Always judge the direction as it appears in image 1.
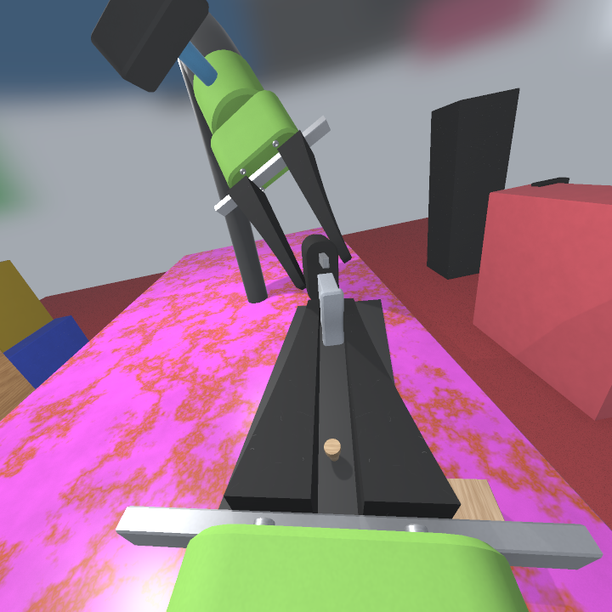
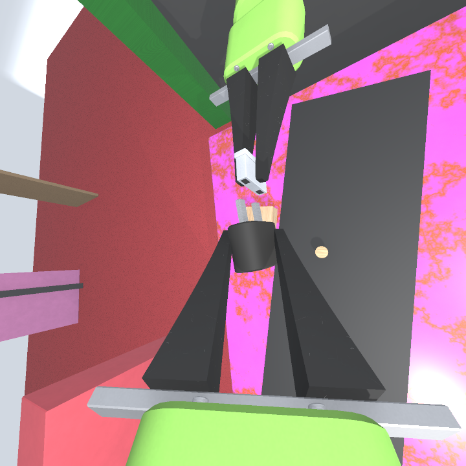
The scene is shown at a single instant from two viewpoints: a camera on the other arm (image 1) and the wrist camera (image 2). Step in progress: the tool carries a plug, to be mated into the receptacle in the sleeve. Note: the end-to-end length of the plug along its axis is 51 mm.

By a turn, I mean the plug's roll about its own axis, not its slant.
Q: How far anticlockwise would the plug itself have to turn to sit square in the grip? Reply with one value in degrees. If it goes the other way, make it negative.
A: 31
